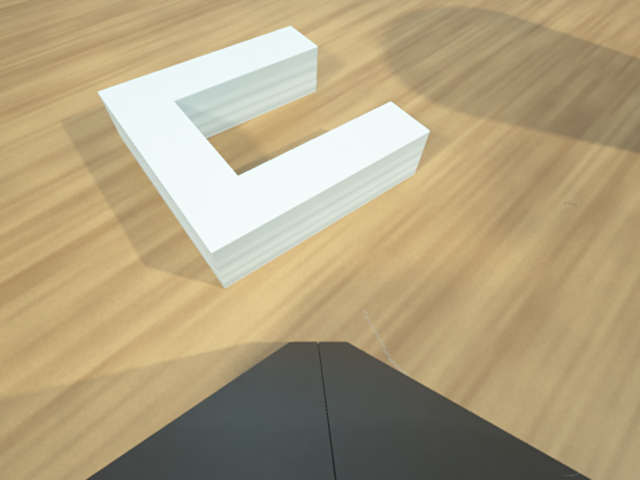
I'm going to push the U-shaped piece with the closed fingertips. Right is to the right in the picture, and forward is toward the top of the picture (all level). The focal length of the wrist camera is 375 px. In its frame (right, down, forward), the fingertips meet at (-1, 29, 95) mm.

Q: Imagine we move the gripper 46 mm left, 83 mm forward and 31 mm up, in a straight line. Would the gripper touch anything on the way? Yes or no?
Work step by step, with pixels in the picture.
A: Path of the gripper's tip: (317, 356) to (169, 48)
Height above the table: 6 mm to 37 mm
After 30 mm, a finger hits the U-shaped piece at (240, 237).
Answer: Yes

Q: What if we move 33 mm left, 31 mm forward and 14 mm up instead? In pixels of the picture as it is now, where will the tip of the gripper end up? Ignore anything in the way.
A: (195, 223)
